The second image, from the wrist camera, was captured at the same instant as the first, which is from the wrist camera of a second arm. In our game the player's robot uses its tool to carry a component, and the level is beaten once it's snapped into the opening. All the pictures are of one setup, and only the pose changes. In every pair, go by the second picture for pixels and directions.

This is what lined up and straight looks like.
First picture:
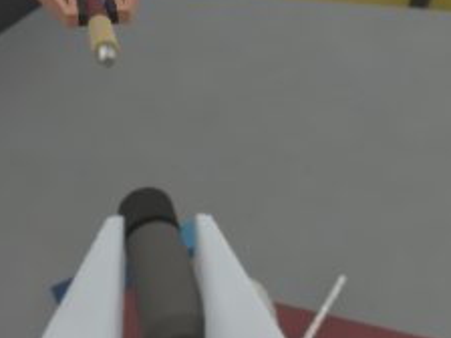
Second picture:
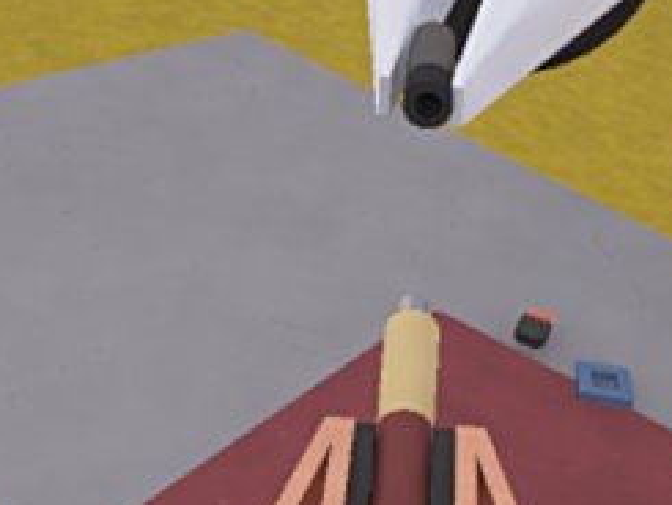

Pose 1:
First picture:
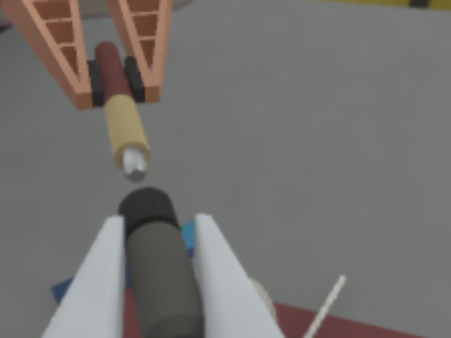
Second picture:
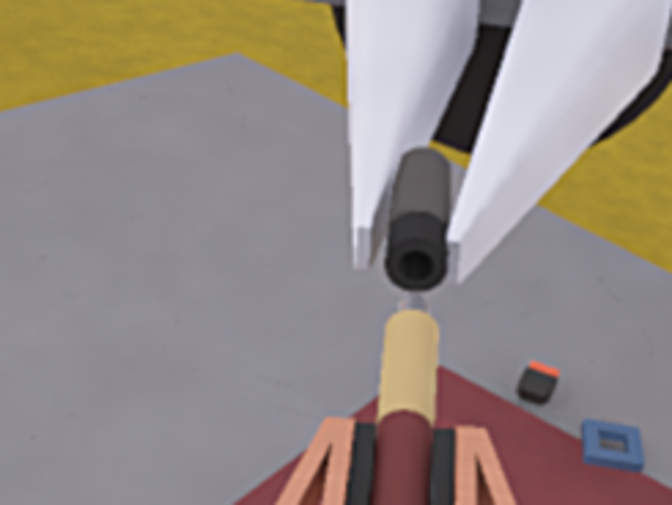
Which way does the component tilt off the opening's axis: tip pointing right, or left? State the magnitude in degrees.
0 degrees
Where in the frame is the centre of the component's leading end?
[413, 303]
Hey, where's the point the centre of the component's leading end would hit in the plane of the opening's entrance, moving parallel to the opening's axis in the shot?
[416, 264]

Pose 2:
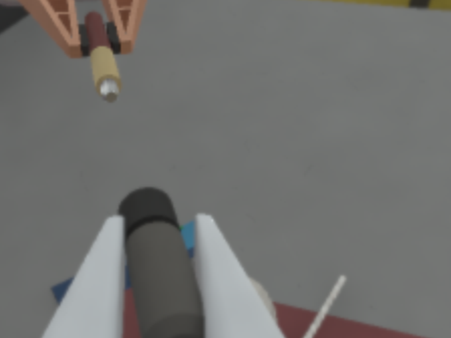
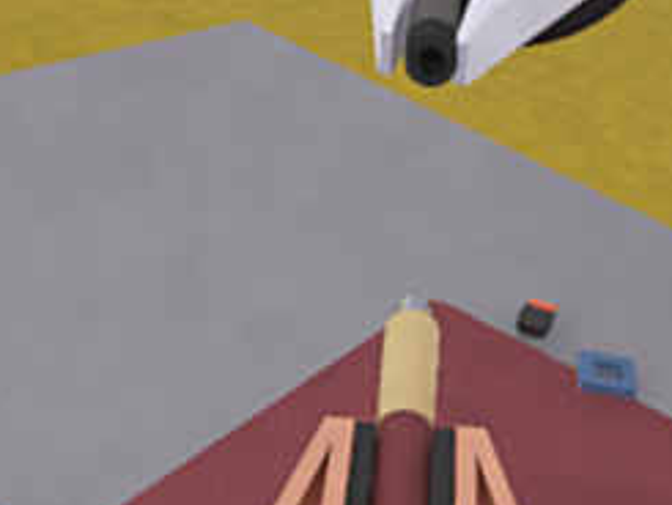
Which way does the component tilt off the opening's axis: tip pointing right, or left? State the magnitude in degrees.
0 degrees
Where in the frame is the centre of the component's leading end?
[413, 303]
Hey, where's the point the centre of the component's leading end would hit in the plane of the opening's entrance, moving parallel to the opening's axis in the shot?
[427, 110]

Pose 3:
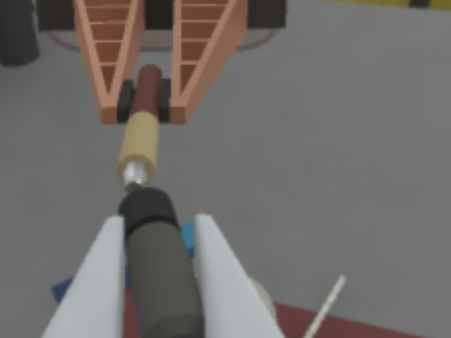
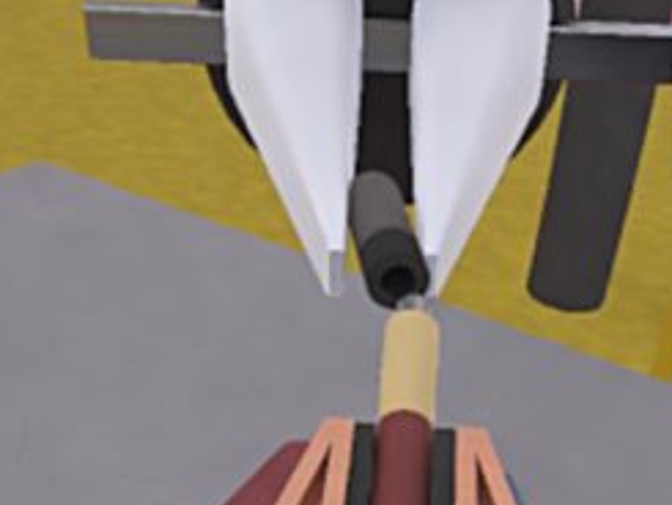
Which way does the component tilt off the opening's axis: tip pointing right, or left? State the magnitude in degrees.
13 degrees right
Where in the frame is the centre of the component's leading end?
[413, 303]
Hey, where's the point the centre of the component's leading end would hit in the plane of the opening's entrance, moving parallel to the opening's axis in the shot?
[406, 281]
